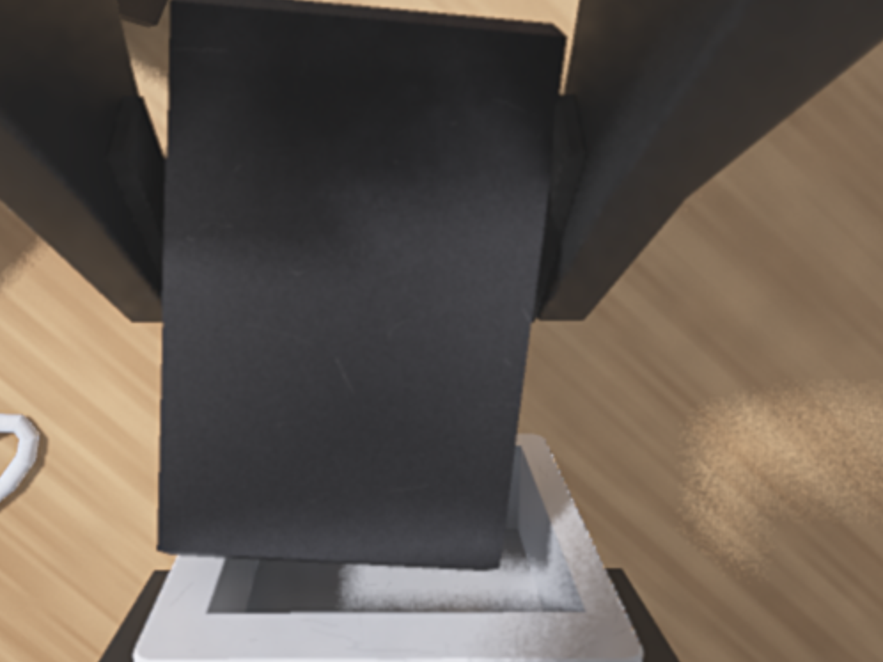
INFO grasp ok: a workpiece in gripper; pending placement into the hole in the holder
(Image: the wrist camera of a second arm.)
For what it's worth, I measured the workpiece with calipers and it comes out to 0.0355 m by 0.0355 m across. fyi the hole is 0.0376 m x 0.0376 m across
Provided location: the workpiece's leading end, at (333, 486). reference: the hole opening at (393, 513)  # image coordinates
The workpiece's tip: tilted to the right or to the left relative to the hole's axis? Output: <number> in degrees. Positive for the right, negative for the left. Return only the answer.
-5
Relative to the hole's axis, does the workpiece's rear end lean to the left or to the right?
right
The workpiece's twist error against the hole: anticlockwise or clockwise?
The twist error is anticlockwise.
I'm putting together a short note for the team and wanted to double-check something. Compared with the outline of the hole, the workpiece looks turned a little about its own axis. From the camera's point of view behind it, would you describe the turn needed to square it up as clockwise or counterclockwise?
Clockwise
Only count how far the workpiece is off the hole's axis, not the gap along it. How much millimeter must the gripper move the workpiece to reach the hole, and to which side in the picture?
7 mm to the right
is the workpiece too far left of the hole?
yes
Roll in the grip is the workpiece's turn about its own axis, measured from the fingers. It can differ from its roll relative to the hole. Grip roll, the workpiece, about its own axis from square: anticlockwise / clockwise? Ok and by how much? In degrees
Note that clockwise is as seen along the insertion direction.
anticlockwise, 2°
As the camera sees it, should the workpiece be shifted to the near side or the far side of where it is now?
the near side
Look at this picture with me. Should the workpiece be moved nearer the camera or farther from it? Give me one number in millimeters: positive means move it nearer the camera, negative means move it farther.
+3 mm
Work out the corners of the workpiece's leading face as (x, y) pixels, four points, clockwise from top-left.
(223, 423), (448, 437), (485, 571), (170, 555)
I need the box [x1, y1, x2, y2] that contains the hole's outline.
[205, 445, 586, 613]
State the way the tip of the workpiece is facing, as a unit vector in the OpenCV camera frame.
[-0.08, 0.97, 0.21]
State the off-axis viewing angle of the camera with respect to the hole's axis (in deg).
60°
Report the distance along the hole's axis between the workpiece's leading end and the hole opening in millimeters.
2 mm
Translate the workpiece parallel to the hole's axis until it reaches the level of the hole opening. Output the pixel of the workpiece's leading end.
(334, 501)
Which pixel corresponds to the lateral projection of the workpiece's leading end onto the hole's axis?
(393, 497)
